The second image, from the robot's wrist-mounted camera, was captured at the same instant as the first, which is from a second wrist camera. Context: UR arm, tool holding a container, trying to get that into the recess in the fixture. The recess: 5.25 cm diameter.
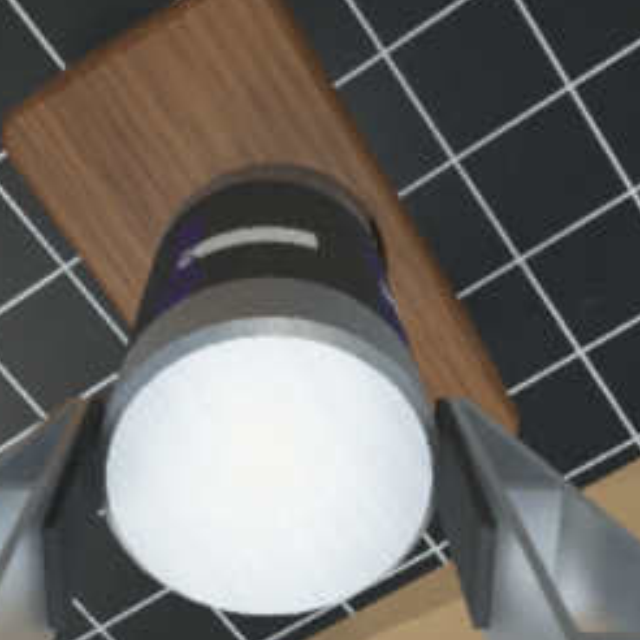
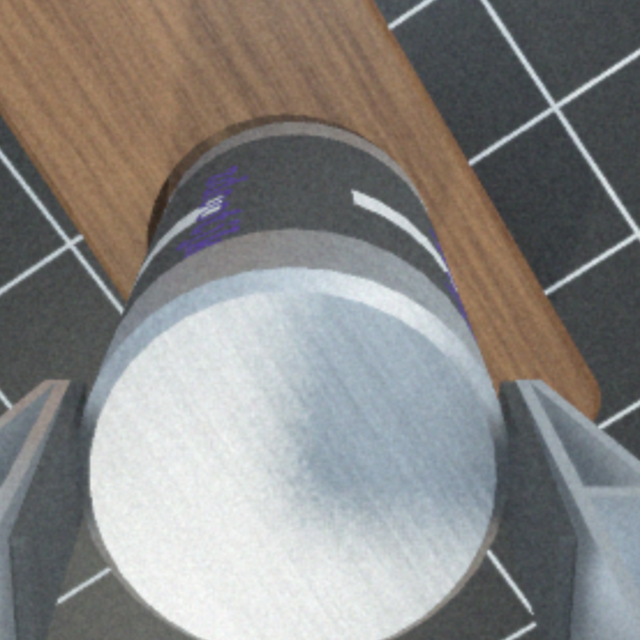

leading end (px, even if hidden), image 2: (295, 252)
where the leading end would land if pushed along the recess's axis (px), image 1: (267, 269)
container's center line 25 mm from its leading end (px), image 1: (267, 319)
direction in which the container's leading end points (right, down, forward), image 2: [0.01, -0.21, 0.98]
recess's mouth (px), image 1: (274, 270)
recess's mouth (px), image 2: (286, 251)
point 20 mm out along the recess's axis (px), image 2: (285, 290)
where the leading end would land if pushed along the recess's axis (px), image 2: (295, 252)
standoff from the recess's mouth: 0 mm
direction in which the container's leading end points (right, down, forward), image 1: [-0.01, -0.29, 0.96]
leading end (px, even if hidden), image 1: (267, 270)
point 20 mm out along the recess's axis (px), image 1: (274, 309)
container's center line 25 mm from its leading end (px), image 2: (294, 305)
